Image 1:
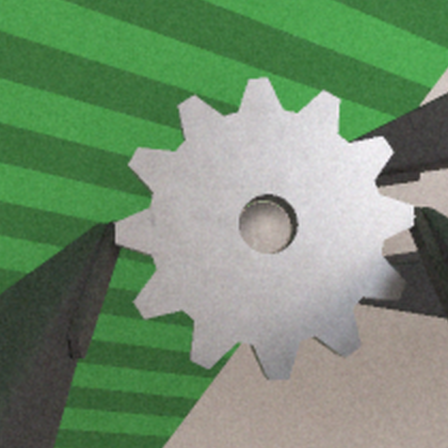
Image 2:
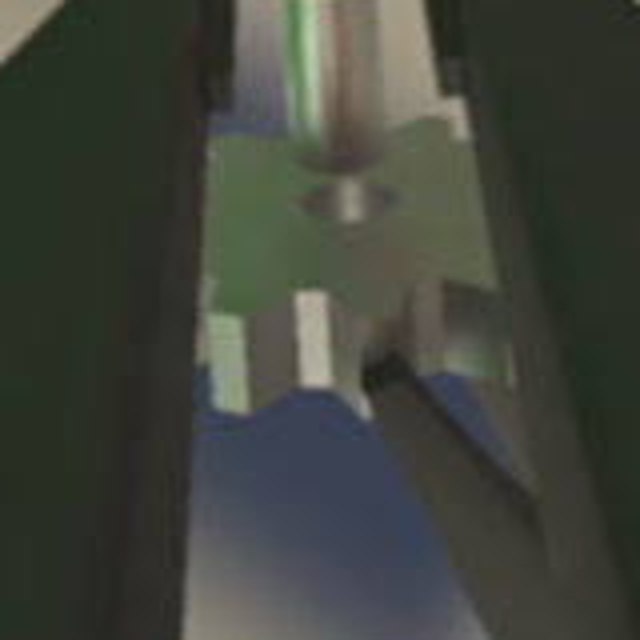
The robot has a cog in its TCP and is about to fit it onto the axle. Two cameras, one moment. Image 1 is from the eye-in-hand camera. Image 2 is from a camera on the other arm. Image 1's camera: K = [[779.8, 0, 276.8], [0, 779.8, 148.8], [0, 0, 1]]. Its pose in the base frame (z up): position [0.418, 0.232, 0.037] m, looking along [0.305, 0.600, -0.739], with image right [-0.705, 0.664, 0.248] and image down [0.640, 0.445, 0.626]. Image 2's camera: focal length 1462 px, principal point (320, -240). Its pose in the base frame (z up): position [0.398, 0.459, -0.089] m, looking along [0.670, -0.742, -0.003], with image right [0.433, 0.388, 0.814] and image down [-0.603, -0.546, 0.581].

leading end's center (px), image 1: (263, 228)
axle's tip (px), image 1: (263, 227)
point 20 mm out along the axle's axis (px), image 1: (262, 218)
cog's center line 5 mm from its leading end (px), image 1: (266, 226)
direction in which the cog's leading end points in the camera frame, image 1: [-0.12, 0.19, 0.97]
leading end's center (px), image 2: (347, 200)
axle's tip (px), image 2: (339, 151)
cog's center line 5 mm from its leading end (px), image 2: (350, 247)
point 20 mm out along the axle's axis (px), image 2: (350, 326)
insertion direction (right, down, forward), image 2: [-0.06, -0.98, -0.21]
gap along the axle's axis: 5.6 mm
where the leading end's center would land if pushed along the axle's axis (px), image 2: (344, 150)
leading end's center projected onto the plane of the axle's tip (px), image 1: (263, 230)
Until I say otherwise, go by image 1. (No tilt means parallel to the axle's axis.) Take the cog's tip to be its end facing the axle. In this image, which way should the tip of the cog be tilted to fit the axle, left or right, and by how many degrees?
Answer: Right, 6 degrees
